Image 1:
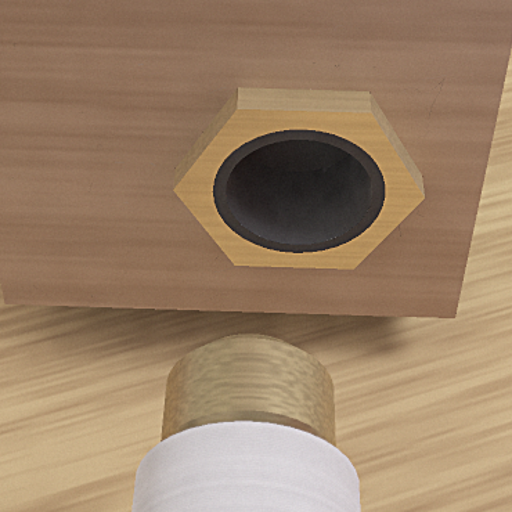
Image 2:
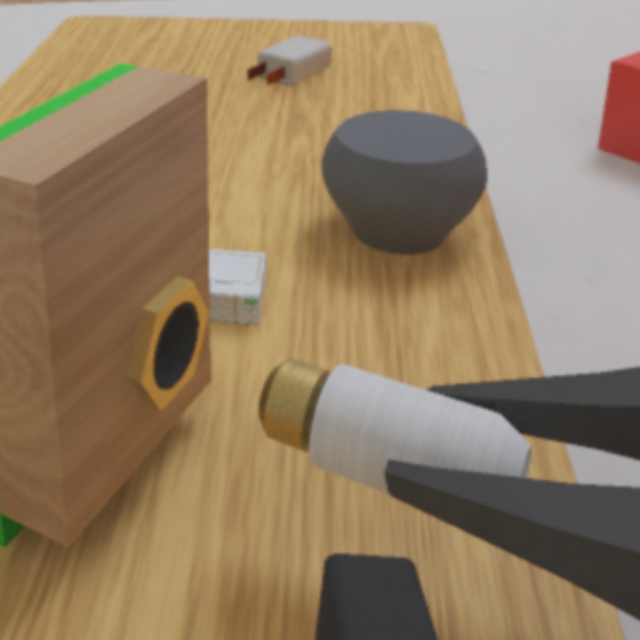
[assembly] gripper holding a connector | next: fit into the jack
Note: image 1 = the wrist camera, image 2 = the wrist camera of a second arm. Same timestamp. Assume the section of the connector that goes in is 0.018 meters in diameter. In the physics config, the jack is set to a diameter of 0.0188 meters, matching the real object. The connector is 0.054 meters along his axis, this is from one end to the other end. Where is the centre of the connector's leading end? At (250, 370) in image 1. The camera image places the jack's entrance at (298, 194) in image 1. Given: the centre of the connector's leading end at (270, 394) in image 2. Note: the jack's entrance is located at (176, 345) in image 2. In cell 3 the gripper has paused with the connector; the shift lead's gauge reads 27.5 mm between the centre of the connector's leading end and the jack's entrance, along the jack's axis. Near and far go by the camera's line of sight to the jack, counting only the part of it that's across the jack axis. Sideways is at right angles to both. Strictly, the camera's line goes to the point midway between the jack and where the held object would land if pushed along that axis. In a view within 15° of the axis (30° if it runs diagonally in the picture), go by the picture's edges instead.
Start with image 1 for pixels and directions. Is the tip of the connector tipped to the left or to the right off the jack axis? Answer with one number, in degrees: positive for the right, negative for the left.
0
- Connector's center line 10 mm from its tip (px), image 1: (248, 451)
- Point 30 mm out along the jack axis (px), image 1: (301, 391)
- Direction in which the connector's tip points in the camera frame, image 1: [0.03, -0.64, 0.77]
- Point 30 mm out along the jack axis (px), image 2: (291, 384)
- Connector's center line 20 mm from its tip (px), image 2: (356, 424)
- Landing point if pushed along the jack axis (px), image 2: (165, 357)
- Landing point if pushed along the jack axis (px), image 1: (255, 192)
